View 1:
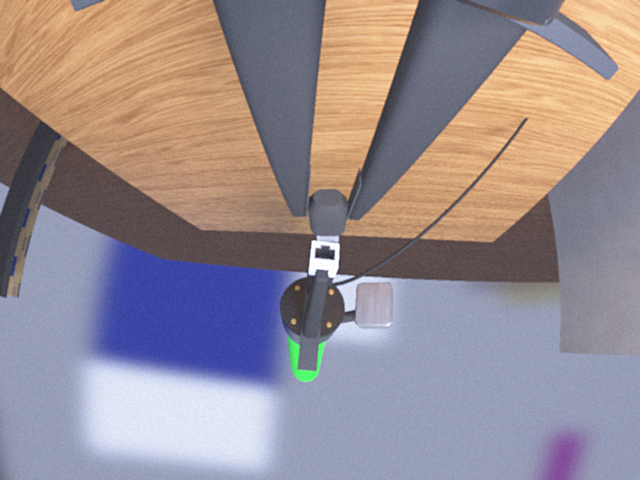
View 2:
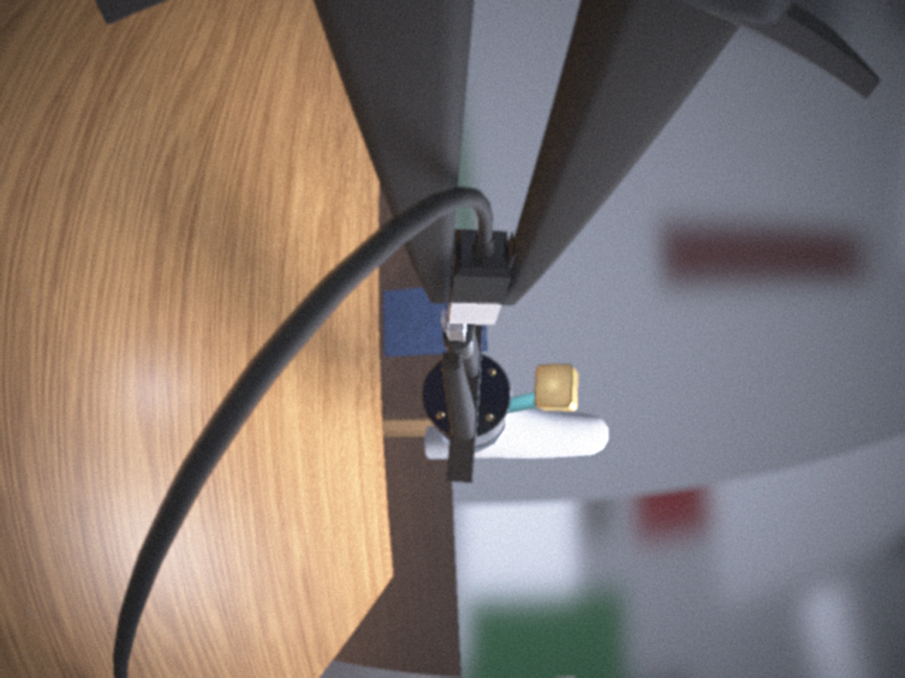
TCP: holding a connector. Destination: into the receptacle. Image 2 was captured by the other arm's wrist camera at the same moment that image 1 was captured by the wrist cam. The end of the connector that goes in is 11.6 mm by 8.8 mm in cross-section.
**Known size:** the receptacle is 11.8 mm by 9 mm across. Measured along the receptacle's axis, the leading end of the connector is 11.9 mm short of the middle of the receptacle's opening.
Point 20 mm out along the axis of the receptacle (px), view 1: [328, 237]
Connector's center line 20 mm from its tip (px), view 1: [327, 221]
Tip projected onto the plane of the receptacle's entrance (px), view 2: [457, 302]
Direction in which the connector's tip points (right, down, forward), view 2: [-0.07, -0.26, -0.96]

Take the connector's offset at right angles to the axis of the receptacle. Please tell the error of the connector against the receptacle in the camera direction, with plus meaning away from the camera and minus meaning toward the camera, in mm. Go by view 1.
+5.1 mm

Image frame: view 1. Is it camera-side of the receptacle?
No.
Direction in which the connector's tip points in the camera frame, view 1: [0.03, 0.38, 0.92]
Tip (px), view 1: [327, 236]
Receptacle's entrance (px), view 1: [324, 253]
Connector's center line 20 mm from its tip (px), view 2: [458, 330]

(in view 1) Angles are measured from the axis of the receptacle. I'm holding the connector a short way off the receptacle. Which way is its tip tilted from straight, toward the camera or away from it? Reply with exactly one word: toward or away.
away
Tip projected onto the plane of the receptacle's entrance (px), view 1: [325, 246]
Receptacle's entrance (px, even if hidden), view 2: [471, 302]
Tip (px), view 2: [455, 316]

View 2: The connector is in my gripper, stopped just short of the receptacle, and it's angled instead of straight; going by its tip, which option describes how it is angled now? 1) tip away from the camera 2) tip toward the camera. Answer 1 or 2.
2

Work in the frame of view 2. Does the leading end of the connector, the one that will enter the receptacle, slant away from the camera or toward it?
toward
